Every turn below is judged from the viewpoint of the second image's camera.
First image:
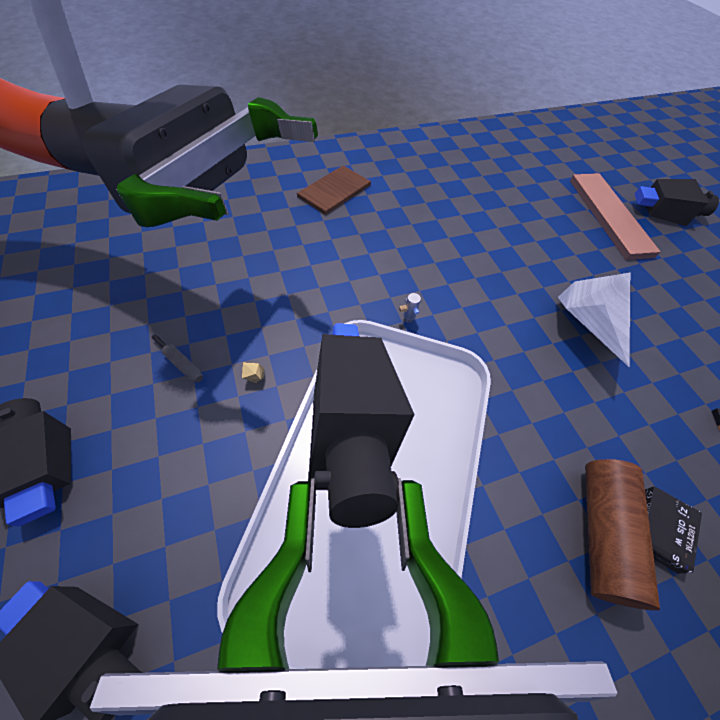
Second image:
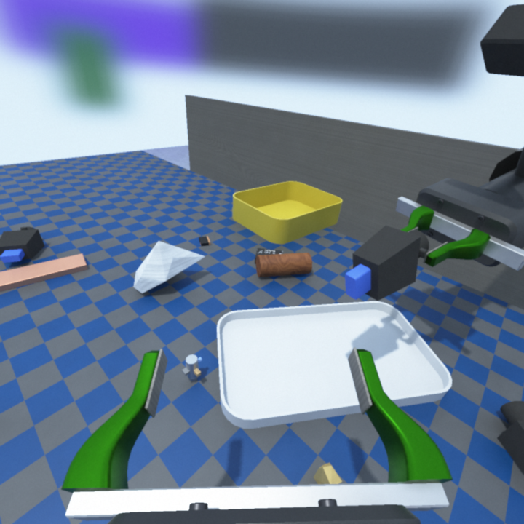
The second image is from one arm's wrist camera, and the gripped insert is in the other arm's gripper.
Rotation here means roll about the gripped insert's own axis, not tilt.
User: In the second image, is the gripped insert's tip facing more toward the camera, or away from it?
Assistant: Toward
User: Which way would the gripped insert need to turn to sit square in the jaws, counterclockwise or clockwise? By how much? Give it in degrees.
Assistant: Clockwise, 8.6°
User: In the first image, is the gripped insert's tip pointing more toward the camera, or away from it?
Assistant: Away
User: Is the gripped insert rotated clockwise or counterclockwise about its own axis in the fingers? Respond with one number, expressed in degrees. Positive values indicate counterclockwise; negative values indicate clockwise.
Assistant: 8.6
